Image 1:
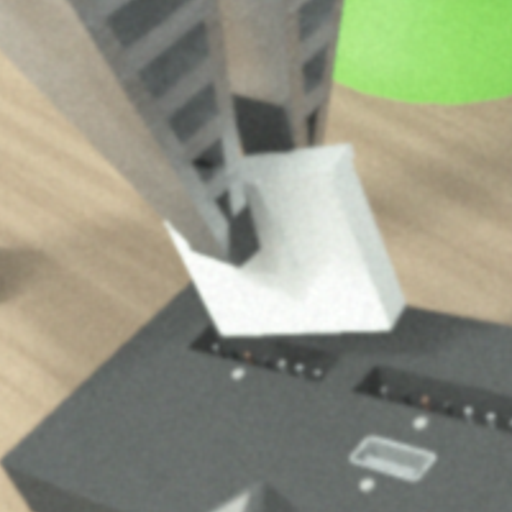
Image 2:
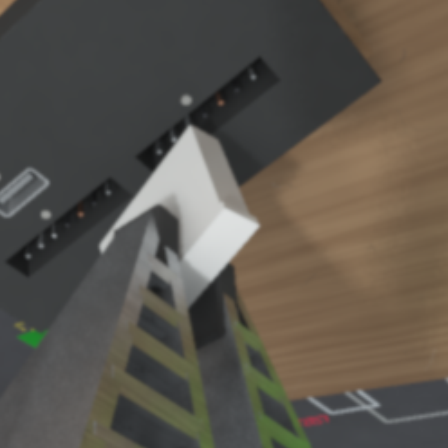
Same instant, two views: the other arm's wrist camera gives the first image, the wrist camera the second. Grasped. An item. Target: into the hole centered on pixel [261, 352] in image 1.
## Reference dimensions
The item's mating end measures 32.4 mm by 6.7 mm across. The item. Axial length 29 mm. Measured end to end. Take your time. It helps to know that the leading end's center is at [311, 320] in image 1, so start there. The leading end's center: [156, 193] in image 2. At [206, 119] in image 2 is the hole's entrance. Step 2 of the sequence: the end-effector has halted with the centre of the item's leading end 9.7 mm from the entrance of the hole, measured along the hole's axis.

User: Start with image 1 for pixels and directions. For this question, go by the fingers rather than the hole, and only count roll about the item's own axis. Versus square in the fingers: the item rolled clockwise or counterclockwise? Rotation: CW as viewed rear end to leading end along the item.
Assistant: counterclockwise
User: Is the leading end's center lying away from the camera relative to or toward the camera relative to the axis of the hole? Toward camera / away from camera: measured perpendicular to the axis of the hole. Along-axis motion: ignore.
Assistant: toward
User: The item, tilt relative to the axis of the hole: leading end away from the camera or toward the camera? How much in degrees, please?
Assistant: toward, 2°
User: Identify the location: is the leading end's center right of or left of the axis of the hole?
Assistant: right
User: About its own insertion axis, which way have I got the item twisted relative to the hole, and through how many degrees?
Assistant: Counterclockwise, through 14 degrees.
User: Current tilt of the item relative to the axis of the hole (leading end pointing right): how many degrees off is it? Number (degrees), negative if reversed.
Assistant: 2
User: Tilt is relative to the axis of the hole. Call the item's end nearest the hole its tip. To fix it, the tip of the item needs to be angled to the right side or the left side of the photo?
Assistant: It needs to be angled to the left side.
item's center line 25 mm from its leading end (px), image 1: [253, 190]
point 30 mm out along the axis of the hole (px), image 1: [198, 208]
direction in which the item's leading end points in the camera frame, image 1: [0.35, 0.71, 0.61]
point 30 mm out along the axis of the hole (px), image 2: [234, 209]
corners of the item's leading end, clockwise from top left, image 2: [190, 124], [217, 139], [127, 255], [99, 243]
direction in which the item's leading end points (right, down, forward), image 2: [-0.16, -0.56, 0.81]
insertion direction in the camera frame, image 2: [-0.12, -0.59, 0.80]
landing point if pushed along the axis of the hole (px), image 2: [152, 166]
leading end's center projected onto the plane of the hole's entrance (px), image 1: [329, 365]
